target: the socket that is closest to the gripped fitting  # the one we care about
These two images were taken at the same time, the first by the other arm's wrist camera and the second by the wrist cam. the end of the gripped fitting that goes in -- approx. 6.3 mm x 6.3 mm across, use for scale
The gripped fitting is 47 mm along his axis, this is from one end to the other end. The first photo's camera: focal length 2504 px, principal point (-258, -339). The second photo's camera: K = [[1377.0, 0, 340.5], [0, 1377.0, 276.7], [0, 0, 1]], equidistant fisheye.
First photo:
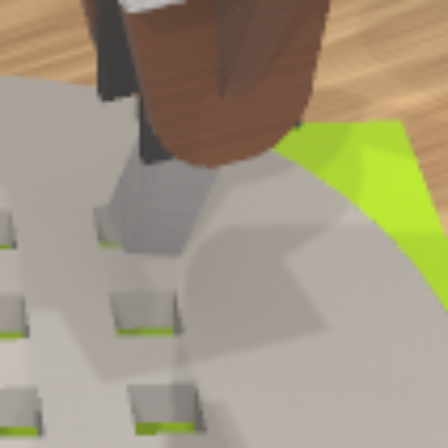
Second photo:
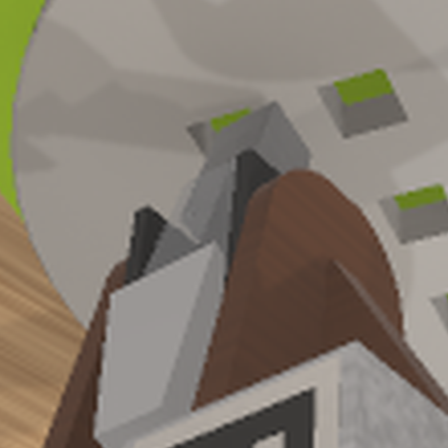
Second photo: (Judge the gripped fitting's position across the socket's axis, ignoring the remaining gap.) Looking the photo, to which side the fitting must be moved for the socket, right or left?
Left

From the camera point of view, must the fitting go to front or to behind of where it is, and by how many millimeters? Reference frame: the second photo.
To behind, 2.9 mm

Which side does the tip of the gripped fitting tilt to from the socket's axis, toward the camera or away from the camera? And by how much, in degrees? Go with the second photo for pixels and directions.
Away, 16°

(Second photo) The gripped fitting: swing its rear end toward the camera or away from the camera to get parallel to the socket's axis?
Away

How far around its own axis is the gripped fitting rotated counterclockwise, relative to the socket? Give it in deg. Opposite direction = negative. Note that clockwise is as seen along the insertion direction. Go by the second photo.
+10

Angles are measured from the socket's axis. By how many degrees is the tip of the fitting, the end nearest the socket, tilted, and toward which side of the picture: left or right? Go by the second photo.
6° to the right
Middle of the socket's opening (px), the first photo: (127, 225)
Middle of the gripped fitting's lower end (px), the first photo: (142, 233)
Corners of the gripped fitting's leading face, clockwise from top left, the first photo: (105, 209), (161, 214), (179, 257), (123, 253)
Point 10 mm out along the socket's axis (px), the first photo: (130, 148)
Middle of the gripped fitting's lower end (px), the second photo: (266, 140)
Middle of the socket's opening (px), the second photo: (232, 142)
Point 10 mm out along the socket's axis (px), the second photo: (221, 216)
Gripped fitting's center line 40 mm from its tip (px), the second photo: (174, 391)
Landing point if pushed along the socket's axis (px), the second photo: (268, 124)
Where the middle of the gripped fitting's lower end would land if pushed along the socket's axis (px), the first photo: (141, 251)
